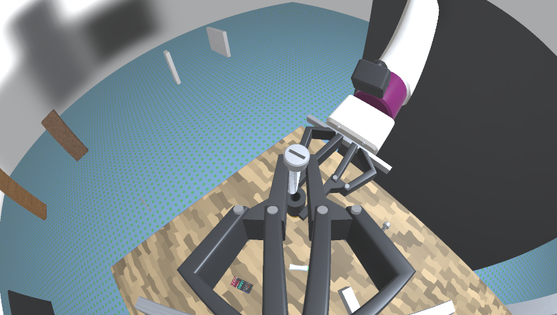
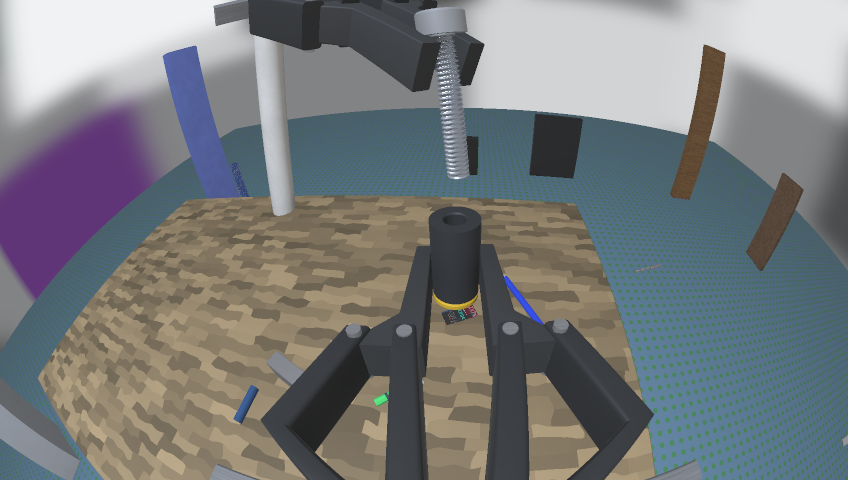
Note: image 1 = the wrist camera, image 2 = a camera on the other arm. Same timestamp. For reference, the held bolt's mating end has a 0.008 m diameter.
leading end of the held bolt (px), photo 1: [292, 190]
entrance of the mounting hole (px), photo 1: [295, 196]
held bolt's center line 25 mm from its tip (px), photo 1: [293, 177]
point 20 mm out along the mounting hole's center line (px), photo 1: [295, 187]
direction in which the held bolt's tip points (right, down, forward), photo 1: [0.01, 0.51, 0.86]
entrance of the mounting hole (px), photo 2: [455, 218]
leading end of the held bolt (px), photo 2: [458, 175]
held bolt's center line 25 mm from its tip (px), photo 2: [451, 104]
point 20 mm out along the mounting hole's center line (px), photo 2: [453, 167]
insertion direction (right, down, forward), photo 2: [0.07, 0.83, 0.55]
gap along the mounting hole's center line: 16.3 mm
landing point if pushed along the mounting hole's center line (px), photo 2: [459, 216]
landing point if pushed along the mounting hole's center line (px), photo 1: [292, 196]
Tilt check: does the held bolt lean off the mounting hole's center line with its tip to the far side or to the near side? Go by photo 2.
far side
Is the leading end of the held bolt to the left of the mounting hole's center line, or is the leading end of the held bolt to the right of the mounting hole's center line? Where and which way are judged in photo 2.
right
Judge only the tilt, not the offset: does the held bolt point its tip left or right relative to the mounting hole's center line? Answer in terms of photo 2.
right
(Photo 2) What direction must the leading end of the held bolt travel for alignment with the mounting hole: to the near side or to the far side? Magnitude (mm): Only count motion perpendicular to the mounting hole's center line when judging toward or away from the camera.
1.9 mm to the near side
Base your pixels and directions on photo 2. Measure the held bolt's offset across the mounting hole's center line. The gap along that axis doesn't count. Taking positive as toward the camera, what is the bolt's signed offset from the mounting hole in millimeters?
-1.9 mm
